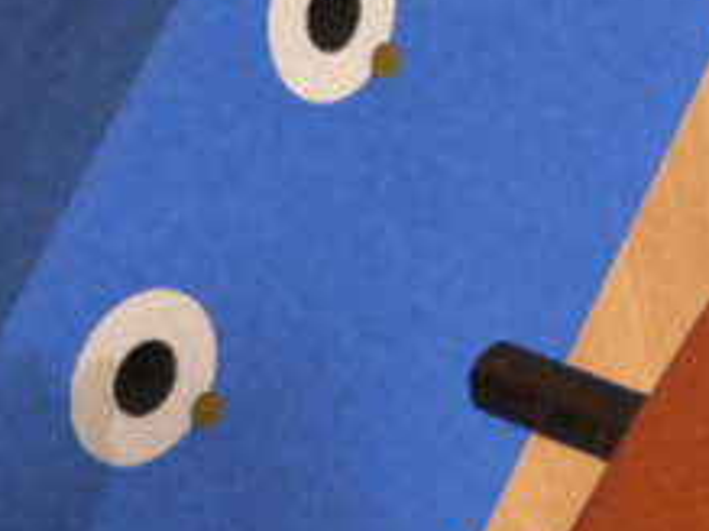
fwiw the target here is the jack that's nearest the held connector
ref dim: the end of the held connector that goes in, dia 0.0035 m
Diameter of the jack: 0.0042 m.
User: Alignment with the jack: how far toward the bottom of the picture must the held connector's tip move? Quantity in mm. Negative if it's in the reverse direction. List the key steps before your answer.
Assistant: Tip at (485, 373), jack at (145, 378)
Gap along the axis ≈ 20.1 mm
Pushed straight in, it lands at (161, 247)
Its miss has a component of 127.3 px toward the top of the picture
Scale that way ≈ 19.94 px/mm
Offset = 127.3 / 19.94 = 6.4 mm
Answer: 6.4
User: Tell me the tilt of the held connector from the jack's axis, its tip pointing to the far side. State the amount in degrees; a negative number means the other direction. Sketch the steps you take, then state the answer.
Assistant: If it were straight, the held connector would be seen about 57° from end-on
It's seen about 54° from end-on
Its rear end leans 57 - 54 = 3° to the near side, so its tip points to the far side
Answer: 3
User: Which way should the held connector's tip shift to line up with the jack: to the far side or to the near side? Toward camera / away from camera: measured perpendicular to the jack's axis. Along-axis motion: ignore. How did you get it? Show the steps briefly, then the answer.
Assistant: Tip at (485, 373), jack at (145, 378)
Gap along the axis ≈ 20.1 mm
Pushed straight in, it lands at (161, 247)
Its miss has a component of 37.0 px to the near side
Scale that way ≈ 14.49 px/mm
Offset = 37.0 / 14.49 = 2.6 mm
Answer: far side
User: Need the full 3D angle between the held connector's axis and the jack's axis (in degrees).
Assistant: 2°
